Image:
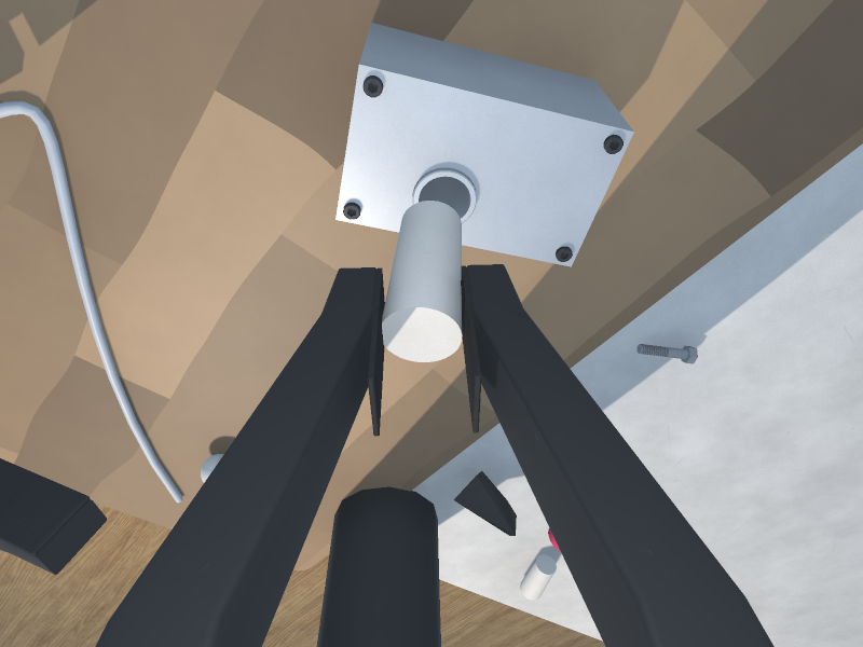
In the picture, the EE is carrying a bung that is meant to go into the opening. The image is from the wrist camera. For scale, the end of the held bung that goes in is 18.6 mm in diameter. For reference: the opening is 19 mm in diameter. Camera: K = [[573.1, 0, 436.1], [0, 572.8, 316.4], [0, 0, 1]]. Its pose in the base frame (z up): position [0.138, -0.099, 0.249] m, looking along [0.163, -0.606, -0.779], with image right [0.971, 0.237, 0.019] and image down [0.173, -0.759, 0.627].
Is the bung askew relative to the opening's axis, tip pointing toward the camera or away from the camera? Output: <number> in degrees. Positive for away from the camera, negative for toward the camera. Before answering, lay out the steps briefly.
Tip at [431, 225]
30 mm back along its center line: [424, 298]
If it were straight, that would be at [432, 286]
The difference has a component of 12.3 px away from the camera
At about 3.21 px/mm, that's 12.3 / 3.21 = 3.8 mm
Its rear end leans asin(3.8 / 30) = 7° that way, so its tip points toward the camera
=> -7
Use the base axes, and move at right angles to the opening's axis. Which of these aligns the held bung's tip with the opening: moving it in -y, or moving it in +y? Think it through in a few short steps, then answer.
Move right ≈ 4.6 mm, along [0.96, 0.28, 0.00]
Move away from the camera ≈ 14.6 mm, along [0.28, -0.96, 0.00]
y: 4.6 × 0.28 + 14.6 × -0.96 = -12.7 mm
=> -y
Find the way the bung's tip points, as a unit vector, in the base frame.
[0.04, 0.14, -0.99]
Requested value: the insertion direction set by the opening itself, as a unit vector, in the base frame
[0.00, 0.00, -1.00]
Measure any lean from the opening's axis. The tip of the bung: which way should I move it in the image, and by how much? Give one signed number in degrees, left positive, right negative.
4°
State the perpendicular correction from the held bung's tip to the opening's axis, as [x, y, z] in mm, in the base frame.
[8.5, -12.7, 0.0]
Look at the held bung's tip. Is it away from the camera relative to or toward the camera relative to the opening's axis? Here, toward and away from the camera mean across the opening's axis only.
toward
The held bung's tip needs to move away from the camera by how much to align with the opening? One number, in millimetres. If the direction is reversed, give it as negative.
14.6
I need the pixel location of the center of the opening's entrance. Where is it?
[444, 200]
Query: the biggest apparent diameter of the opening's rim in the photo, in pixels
52 px
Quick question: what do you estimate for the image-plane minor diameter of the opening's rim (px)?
47 px
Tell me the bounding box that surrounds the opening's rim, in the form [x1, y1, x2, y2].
[418, 176, 470, 223]
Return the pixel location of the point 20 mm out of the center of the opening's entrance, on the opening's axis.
[446, 228]
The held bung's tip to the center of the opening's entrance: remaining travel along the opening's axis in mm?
42.9 mm
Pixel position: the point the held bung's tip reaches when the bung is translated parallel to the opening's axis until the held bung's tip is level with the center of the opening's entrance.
[430, 163]
